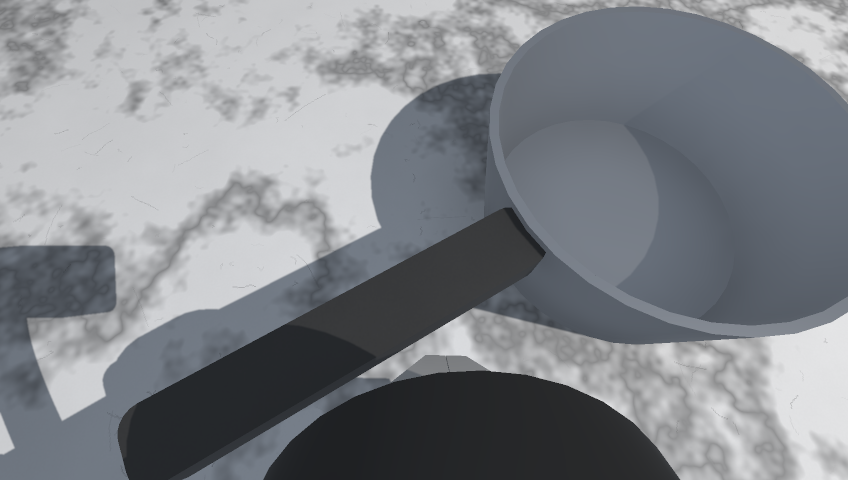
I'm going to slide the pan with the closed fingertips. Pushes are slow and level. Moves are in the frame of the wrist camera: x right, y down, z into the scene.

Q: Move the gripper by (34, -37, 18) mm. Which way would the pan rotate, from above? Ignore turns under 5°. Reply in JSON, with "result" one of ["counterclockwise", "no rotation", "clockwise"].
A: {"result": "clockwise"}

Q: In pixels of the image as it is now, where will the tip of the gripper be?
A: (539, 239)

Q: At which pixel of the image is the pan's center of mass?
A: (618, 200)

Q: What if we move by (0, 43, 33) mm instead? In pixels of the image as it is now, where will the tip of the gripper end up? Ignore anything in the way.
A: (440, 445)
